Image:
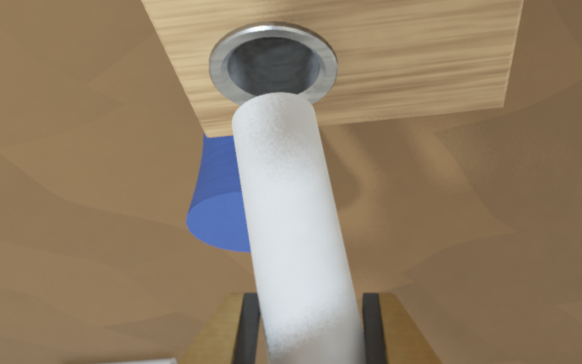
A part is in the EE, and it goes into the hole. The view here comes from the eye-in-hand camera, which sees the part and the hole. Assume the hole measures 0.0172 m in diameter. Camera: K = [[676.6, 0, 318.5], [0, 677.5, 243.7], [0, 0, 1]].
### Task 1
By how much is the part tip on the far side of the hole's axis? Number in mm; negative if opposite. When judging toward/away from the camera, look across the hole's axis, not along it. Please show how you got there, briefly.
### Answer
Tip at (273, 119), hole at (273, 74)
Gap along the axis ≈ 12.3 mm
Pushed straight in, it lands at (273, 64)
Its miss has a component of 9.8 px nearer to the camera
Scale that way ≈ 3.64 px/mm
Offset = 9.8 / 3.64 = 2.7 mm
Answer: -2.7
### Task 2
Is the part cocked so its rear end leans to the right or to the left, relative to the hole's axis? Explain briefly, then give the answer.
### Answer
Tip at (273, 119)
30 mm back along its center line: (302, 275)
If it were straight, that would be at (274, 278)
The difference has a component of 28.4 px to the right
At about 6.44 px/mm, that's 28.4 / 6.44 = 4.4 mm
Its rear end leans asin(4.4 / 30) = 8° that way, so its tip points to the left
Answer: right
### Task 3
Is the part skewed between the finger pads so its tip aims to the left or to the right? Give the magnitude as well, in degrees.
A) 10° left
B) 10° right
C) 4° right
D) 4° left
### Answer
A
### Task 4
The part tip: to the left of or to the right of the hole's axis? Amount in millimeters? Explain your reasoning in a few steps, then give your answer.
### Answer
Tip at (273, 119), hole at (273, 74)
Gap along the axis ≈ 12.3 mm
Pushed straight in, it lands at (273, 64)
Its miss has a component of 0.3 px to the left
Scale that way ≈ 5.44 px/mm
Offset = 0.3 / 5.44 = 0.1 mm
Answer: 0.1 mm left
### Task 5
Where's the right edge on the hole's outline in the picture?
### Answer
(319, 75)
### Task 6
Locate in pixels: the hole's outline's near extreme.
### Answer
(273, 41)
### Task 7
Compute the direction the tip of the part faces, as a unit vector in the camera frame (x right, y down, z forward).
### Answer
[-0.18, -0.89, 0.43]
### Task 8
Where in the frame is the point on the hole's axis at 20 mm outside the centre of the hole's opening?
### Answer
(274, 165)
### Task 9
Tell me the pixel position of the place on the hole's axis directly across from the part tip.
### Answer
(273, 128)
